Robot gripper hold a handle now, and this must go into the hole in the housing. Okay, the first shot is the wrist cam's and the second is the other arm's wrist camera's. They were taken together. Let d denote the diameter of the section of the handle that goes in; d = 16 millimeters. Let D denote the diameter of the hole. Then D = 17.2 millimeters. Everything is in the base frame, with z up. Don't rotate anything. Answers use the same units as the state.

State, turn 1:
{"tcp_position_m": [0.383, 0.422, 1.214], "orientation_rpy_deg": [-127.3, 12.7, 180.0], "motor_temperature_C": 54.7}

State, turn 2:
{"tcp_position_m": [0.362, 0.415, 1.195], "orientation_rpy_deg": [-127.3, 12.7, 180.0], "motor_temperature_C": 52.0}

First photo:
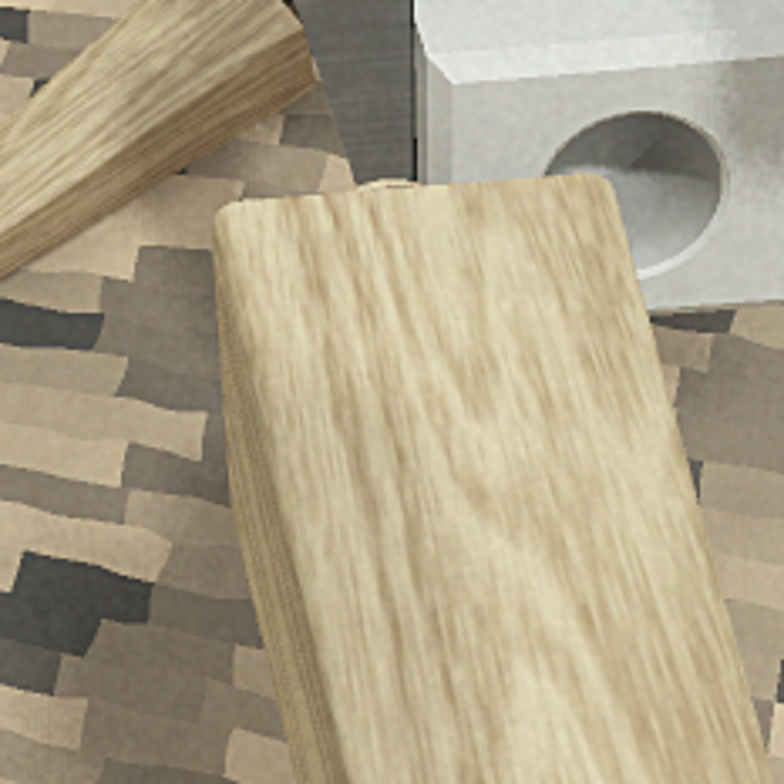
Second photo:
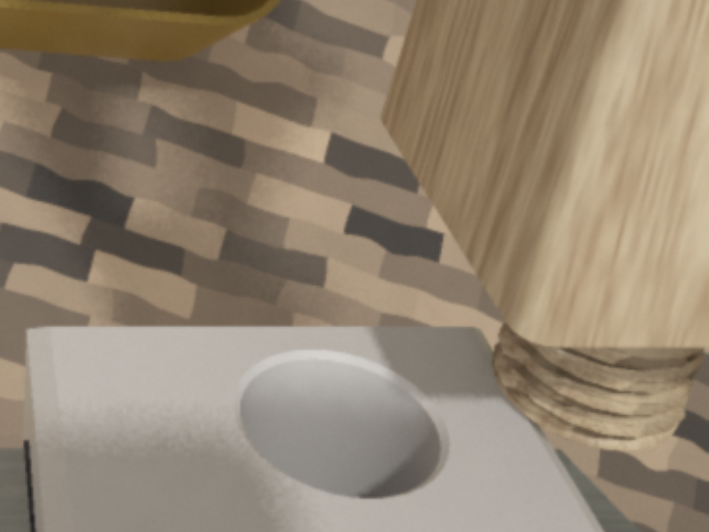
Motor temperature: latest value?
52.0 C

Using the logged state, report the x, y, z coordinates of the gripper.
[0.362, 0.415, 1.195]

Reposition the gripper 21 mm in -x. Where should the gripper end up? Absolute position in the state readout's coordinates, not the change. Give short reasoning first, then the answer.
Now at [0.362, 0.415, 1.195]
Move by [-0.021, 0.000, 0.000]
x: 0.362 - 0.021 = 0.341
y: 0.415 + 0.000 = 0.415
z: 1.195 + 0.000 = 1.195
=> [0.341, 0.415, 1.195]
